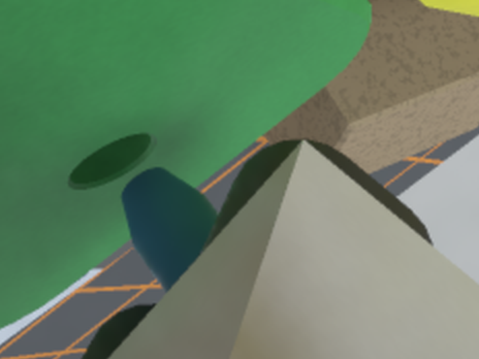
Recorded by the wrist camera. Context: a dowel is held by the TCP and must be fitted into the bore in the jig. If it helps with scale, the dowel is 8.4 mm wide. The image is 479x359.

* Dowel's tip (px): (145, 186)
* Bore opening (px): (112, 161)
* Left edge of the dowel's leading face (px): (122, 201)
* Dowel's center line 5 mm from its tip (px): (170, 222)
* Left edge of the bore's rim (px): (72, 183)
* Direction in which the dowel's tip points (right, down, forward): [-0.60, -0.64, 0.48]
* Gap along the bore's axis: 3 mm
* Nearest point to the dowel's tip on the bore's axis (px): (126, 186)
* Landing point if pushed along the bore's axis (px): (131, 162)
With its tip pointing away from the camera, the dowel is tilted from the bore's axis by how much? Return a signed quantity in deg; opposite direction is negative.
11.8
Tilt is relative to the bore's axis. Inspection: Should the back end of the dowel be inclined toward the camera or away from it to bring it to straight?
The back end should be inclined 11.8° away from the camera.
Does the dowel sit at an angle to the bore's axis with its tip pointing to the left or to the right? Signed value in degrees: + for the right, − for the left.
-5.3
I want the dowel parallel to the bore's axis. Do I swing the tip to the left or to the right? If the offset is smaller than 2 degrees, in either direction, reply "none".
Right
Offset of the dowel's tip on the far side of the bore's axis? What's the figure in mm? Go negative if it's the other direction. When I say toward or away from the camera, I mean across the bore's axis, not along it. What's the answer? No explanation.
3
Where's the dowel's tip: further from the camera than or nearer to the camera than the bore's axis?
Further
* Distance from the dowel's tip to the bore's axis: 3 mm
